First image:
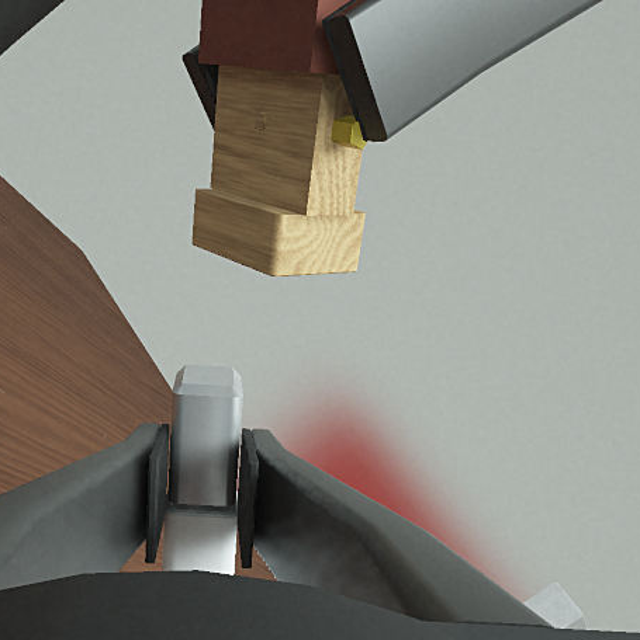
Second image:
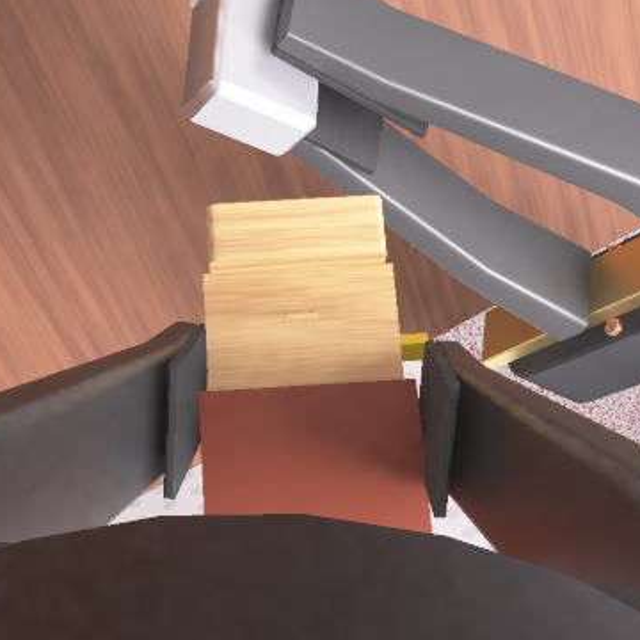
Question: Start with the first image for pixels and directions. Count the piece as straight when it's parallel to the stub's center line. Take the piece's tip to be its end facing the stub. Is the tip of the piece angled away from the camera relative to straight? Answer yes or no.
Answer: yes
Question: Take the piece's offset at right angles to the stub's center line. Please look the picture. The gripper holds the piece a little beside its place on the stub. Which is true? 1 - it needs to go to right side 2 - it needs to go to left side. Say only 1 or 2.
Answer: 2
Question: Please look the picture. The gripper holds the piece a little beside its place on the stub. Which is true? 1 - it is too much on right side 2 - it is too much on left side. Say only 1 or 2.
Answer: 1
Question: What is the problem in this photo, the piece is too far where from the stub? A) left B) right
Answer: B
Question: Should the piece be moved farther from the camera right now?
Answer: Yes
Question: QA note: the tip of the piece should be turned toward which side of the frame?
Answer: Right
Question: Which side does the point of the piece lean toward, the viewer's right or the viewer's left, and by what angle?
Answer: The viewer's left, 2°
